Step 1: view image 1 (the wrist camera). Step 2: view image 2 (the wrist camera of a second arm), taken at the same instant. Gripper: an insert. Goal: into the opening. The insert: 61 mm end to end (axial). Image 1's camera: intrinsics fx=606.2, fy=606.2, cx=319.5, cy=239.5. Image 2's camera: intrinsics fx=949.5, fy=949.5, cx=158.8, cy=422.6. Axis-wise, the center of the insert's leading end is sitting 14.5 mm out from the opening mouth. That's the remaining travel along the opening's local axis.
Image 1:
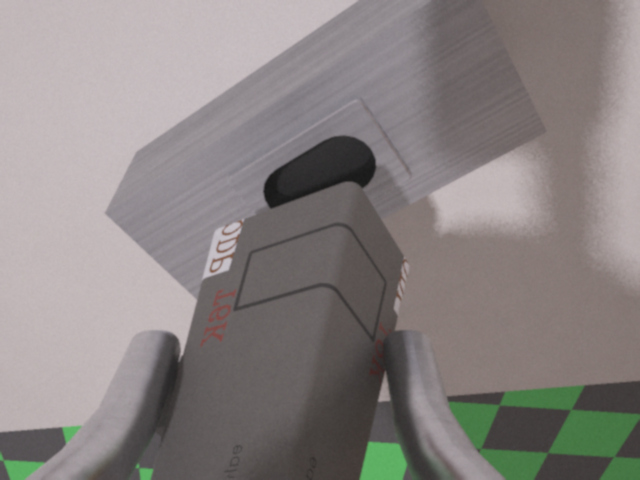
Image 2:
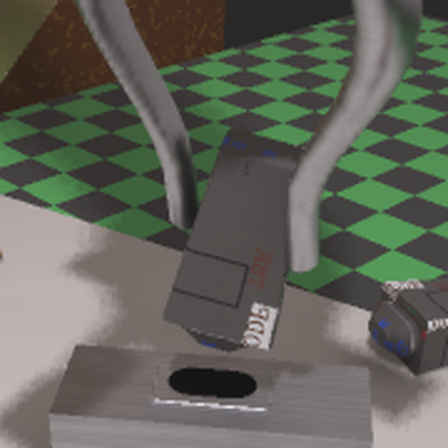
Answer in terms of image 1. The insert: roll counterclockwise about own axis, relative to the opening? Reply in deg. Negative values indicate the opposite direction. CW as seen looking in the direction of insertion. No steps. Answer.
-4
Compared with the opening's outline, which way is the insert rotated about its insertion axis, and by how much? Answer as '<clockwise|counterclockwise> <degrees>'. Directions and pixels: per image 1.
clockwise 4
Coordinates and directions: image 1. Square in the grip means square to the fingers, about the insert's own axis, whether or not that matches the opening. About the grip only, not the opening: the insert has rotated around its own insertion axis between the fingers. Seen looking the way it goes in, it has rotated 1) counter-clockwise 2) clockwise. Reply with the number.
1
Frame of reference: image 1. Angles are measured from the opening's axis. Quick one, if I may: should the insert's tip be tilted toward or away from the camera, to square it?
Away
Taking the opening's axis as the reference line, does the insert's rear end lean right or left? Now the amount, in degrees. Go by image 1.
left, 9°
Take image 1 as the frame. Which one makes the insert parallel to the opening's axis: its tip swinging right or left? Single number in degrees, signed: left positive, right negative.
9
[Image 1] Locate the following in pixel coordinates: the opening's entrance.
(318, 179)
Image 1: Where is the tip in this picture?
(318, 219)
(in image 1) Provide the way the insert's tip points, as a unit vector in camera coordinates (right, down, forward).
[0.16, -0.66, 0.73]
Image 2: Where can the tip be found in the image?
(215, 341)
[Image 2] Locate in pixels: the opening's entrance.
(212, 382)
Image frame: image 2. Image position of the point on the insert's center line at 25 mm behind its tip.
(234, 269)
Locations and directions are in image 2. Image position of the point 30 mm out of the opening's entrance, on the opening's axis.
(216, 297)
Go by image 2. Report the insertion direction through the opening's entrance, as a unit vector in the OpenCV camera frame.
[0.00, 0.79, 0.61]
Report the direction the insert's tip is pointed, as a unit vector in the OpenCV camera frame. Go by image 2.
[-0.18, 0.76, 0.62]
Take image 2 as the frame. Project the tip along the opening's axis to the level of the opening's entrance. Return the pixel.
(213, 381)
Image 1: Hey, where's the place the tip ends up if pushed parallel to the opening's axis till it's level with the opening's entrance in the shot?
(319, 182)
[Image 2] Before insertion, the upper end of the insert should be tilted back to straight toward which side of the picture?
Left
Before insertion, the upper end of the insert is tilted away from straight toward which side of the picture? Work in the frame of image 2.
Right
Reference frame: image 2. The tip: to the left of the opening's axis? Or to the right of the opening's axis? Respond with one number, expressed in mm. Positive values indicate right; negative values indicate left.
0.4
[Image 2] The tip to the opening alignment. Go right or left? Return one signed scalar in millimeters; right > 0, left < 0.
-0.4
